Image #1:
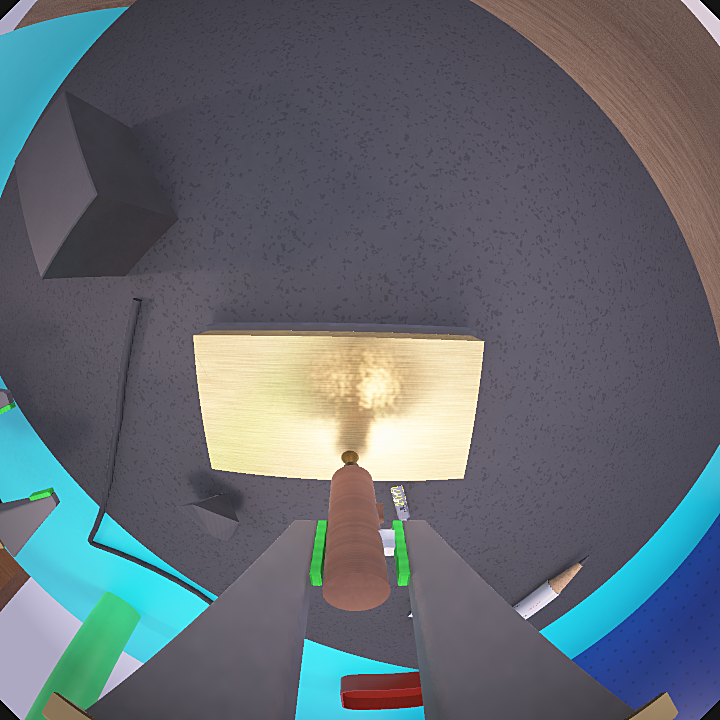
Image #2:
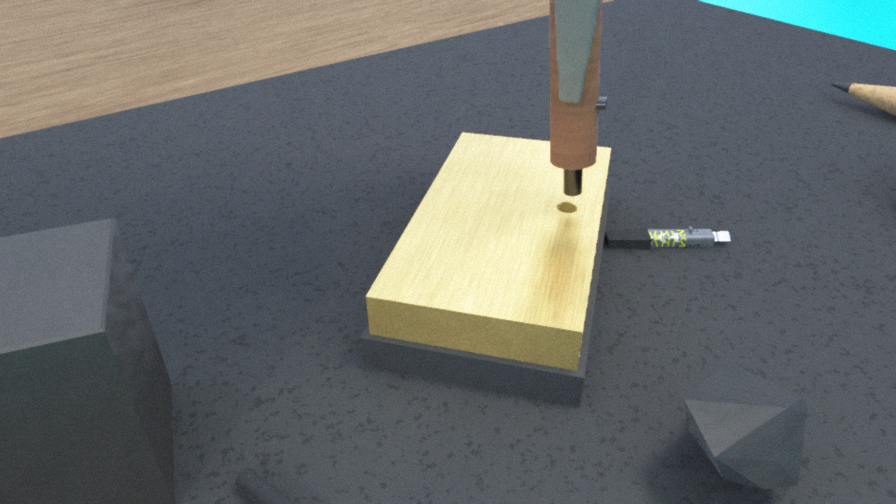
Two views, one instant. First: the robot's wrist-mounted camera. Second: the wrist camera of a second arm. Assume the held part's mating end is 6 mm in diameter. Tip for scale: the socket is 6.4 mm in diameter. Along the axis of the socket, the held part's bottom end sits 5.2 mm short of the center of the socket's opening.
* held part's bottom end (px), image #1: (351, 468)
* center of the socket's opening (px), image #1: (349, 458)
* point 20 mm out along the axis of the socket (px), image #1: (348, 489)
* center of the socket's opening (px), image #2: (567, 207)
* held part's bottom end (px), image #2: (572, 192)
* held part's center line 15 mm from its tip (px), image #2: (573, 147)
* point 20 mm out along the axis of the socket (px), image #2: (573, 149)
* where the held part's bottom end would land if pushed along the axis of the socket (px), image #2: (571, 206)
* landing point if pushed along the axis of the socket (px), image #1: (351, 460)
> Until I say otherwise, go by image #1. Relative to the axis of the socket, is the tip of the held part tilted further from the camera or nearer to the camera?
further
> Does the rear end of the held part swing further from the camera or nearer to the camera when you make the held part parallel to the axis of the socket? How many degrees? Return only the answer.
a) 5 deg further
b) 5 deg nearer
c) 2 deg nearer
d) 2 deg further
a
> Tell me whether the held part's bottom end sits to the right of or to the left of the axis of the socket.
right
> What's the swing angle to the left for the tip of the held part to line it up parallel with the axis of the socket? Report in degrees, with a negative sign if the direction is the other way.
-2
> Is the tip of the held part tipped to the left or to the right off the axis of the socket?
left
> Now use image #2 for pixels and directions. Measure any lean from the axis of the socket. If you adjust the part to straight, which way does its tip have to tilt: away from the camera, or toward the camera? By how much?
Away from the camera, 3 degrees
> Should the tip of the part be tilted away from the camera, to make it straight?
Yes
